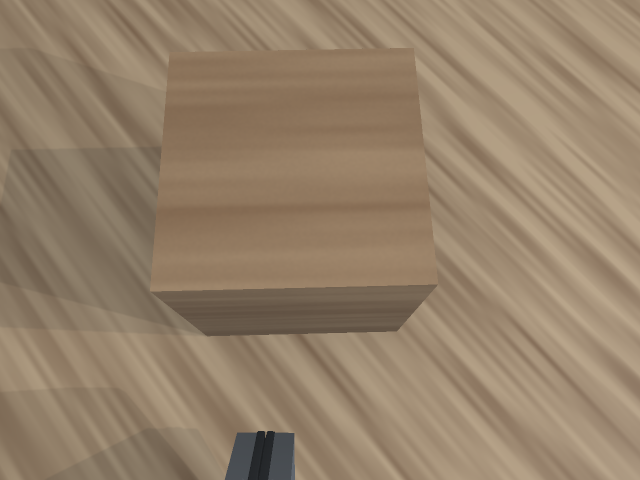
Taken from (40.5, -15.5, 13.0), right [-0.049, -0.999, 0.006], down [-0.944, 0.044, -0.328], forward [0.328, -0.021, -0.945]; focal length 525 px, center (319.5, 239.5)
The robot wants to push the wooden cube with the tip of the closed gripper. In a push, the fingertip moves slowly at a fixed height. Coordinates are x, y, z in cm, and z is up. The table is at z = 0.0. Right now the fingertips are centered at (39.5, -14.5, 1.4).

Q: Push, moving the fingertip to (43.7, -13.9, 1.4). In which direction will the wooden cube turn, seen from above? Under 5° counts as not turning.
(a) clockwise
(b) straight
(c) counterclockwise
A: a

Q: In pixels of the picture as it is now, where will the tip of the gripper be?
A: (239, 279)

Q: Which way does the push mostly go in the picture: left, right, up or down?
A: up
